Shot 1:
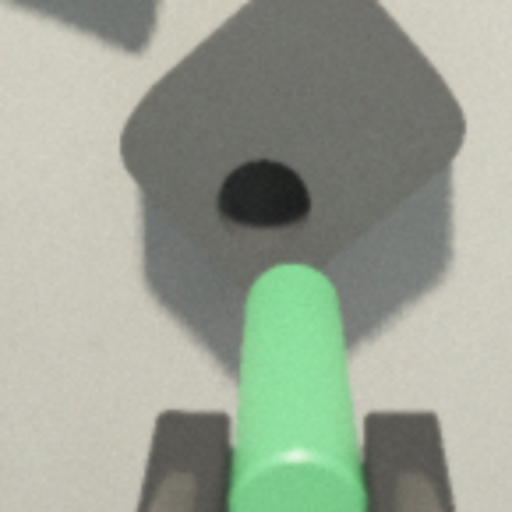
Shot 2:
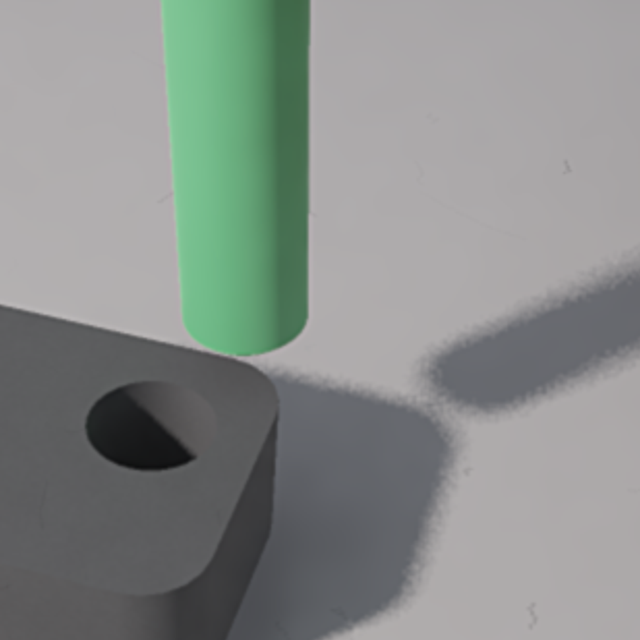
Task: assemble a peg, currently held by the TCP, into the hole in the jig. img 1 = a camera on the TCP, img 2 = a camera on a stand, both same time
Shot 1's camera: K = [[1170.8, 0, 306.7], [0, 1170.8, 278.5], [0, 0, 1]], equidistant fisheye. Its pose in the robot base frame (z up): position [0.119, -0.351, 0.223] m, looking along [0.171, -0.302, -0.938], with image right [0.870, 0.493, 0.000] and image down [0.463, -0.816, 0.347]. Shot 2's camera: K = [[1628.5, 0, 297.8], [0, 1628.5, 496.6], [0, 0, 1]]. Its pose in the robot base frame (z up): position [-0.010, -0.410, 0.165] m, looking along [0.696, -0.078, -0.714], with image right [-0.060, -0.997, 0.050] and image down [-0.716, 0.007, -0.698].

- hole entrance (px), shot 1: [263, 204]
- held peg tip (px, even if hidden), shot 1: [292, 307]
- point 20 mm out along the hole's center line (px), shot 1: [259, 240]
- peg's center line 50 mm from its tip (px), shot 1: [295, 425]
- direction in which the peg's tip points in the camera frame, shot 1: [-0.02, -0.30, 0.95]
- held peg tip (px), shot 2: [245, 318]
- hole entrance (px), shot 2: [151, 424]
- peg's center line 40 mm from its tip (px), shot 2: [237, 44]
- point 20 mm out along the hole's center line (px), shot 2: [149, 301]
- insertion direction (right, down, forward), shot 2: [-0.05, 0.70, 0.71]
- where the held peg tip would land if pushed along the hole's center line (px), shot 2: [244, 358]
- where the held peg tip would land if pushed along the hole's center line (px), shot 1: [292, 293]
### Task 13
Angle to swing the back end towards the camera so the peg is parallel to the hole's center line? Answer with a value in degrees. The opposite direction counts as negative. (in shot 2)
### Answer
-0.4
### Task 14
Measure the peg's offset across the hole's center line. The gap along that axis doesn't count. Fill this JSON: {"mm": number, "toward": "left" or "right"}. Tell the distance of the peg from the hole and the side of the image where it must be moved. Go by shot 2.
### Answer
{"mm": 11.9, "toward": "left"}
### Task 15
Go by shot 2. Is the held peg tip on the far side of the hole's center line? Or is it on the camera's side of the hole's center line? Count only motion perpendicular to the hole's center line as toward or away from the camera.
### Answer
far side
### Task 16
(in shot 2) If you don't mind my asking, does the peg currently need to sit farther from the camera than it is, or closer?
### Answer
closer
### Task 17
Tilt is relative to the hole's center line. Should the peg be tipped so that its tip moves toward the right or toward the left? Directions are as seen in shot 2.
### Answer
Its tip should move toward the left.
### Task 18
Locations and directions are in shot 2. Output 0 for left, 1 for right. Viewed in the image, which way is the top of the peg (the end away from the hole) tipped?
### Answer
0
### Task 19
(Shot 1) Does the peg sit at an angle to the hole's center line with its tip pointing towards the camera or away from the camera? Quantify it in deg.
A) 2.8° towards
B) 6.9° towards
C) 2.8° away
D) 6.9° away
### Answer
C
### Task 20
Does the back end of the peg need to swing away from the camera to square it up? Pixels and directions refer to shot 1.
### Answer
Yes
